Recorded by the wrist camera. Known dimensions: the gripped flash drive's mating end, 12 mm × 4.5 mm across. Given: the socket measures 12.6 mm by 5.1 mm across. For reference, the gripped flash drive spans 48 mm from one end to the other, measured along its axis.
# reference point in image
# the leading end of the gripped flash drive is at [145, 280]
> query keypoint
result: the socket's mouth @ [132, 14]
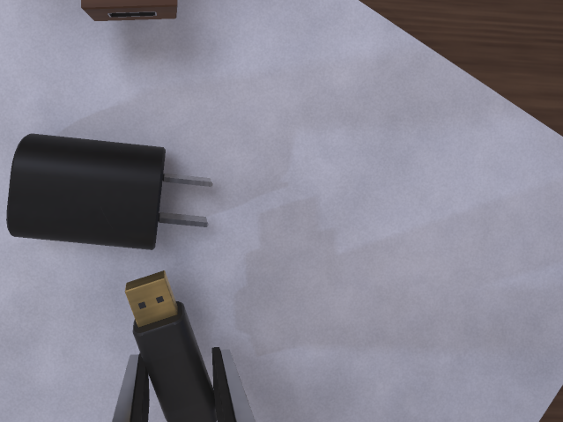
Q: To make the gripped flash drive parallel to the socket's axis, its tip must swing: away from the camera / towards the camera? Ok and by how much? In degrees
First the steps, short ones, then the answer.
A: If it were straight, the gripped flash drive would be seen about 114° from end-on
It's seen about 119° from end-on
Its rear end leans 119 - 114 = 5° away from the camera, so its tip points towards the camera
Answer: Away, 5 degrees
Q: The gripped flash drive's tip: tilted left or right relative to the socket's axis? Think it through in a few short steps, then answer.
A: Tip at [145, 280]
30 mm back along its center line: [177, 368]
If it were straight, that would be at [149, 383]
The difference has a component of 29.0 px right
At about 3.43 px/mm, that's 29.0 / 3.43 = 8.5 mm
Its rear end leans asin(8.5 / 30) = 16° that way, so its tip points left
Answer: Left
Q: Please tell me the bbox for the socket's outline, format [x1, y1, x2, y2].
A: [108, 11, 155, 16]
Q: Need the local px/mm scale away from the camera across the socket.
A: 0.7
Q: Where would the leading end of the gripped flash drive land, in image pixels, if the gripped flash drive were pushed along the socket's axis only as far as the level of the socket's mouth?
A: [134, 15]
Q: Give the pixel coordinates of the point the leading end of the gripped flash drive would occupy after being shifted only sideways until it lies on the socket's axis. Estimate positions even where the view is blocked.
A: [143, 281]
